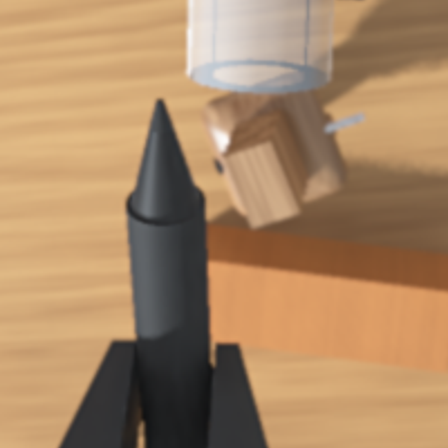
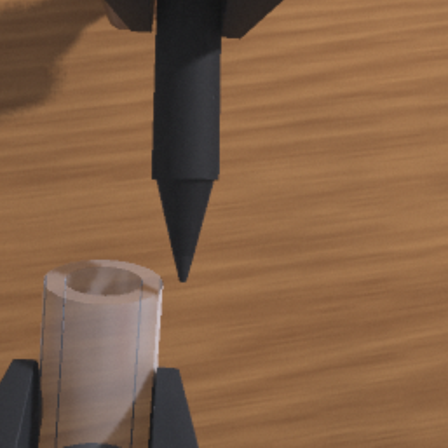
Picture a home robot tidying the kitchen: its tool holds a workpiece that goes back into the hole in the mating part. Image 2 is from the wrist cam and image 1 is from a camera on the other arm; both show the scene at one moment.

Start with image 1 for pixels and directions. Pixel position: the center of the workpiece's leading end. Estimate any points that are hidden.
[159, 100]

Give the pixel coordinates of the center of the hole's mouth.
[259, 75]

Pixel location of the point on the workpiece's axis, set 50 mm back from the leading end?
[177, 413]

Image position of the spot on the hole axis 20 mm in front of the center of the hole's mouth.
[253, 229]

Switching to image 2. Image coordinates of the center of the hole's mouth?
[103, 280]

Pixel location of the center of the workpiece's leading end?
[182, 281]

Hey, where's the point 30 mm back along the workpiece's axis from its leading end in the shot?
[187, 76]

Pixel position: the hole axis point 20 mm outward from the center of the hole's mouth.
[112, 149]

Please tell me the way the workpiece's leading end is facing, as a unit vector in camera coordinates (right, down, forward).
[-0.02, 0.98, -0.20]

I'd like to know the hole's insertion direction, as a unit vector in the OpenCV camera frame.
[-0.07, 0.99, 0.08]

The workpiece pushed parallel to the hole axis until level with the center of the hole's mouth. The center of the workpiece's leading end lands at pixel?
[181, 297]

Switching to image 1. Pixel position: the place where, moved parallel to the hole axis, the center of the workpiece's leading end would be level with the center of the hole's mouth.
[160, 80]

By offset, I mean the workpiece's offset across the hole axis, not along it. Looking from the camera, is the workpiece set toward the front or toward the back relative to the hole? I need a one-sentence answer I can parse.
It is set toward the front.

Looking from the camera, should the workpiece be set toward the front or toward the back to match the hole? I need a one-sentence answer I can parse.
It should be set toward the back.

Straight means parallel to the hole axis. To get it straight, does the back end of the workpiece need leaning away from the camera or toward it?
Toward the camera

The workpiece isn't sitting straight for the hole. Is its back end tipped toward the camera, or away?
Away

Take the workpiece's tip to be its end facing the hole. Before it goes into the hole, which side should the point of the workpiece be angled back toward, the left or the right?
It should be angled back toward the right.

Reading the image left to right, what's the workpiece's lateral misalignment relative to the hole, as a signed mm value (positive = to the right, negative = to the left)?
-12.0 mm
